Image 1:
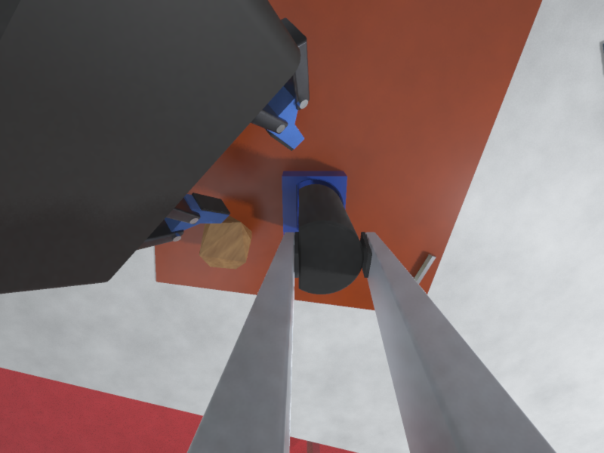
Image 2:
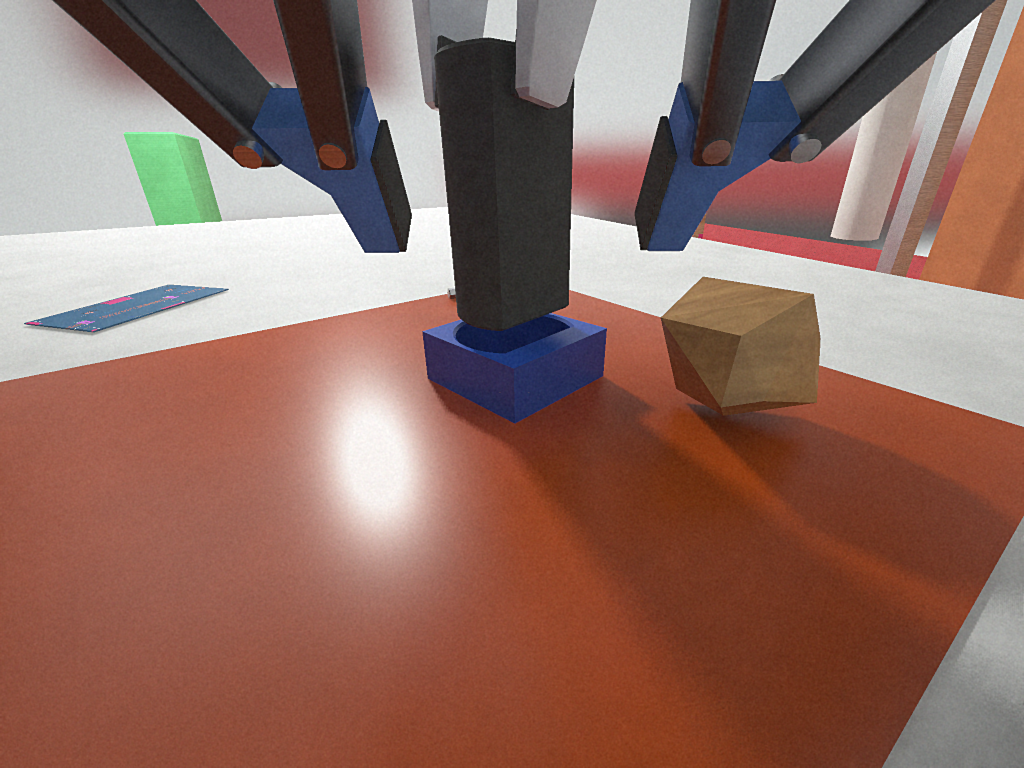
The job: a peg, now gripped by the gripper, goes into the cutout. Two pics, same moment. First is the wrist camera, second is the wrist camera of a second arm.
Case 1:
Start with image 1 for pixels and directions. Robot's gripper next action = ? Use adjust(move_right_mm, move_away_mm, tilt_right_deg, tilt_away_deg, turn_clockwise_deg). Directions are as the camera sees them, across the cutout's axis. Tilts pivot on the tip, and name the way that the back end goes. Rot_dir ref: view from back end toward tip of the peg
adjust(-0.3, -0.6, 0, 1, 0)
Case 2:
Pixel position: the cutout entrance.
(314, 207)
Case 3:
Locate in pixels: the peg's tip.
(314, 210)
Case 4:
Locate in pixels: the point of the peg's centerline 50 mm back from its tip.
(318, 237)
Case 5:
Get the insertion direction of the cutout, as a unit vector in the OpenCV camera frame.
[0.00, -0.38, 0.93]
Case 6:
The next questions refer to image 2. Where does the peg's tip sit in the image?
(514, 312)
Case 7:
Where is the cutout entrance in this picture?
(514, 329)
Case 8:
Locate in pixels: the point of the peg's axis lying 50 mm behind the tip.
(509, 161)
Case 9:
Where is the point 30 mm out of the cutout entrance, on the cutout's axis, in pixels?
(512, 247)
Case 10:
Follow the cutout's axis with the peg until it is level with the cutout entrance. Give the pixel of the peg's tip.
(514, 329)
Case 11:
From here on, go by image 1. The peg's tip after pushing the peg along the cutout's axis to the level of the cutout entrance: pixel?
(314, 208)
